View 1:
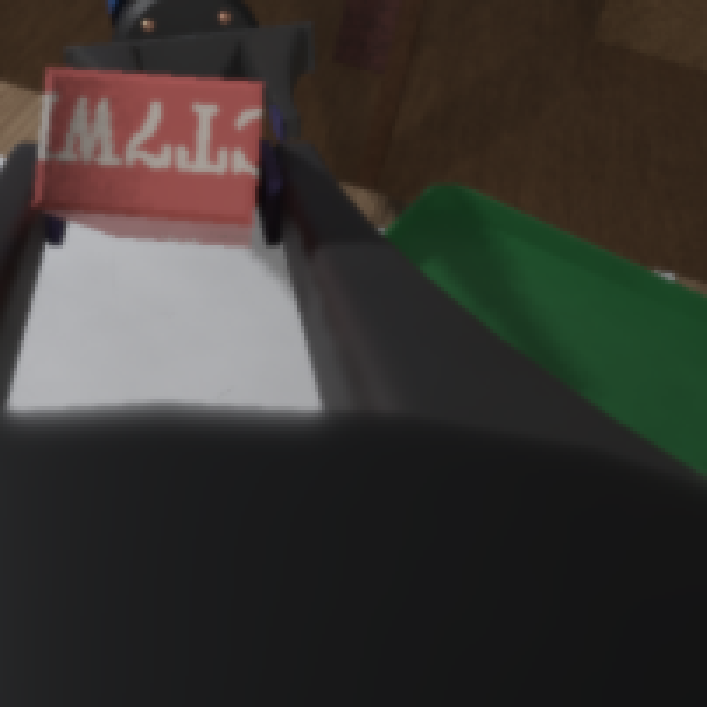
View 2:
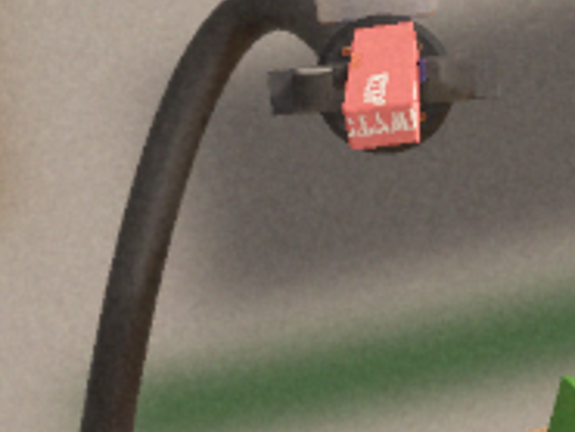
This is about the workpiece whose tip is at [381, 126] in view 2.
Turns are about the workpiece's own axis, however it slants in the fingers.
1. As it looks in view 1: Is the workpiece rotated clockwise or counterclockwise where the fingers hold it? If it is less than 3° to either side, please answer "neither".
Clockwise

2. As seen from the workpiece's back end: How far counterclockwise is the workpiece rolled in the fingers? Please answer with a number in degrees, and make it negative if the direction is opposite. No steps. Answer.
-5
